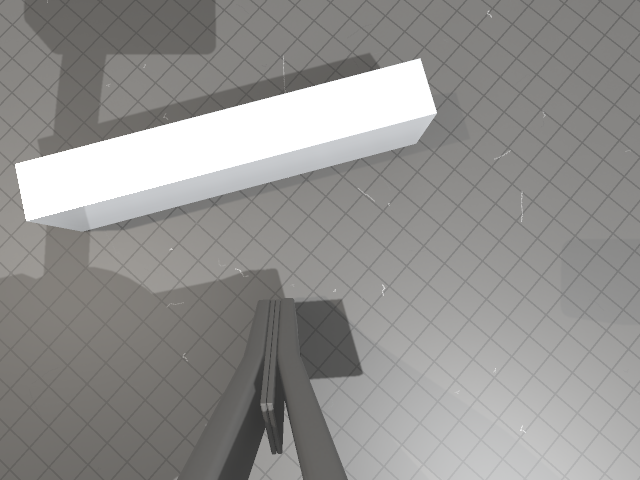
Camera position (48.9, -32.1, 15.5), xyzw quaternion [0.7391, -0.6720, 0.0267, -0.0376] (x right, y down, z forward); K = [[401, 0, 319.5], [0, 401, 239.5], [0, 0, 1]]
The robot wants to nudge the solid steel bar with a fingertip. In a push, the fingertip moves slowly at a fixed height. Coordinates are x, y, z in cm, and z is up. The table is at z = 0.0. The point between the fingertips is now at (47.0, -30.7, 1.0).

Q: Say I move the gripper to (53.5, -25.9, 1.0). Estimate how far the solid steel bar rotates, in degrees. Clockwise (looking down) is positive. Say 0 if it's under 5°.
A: 27

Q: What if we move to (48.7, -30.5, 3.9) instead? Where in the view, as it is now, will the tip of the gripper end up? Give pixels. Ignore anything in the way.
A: (266, 275)

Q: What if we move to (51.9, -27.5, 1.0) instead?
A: (206, 183)

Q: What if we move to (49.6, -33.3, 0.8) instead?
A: (357, 258)
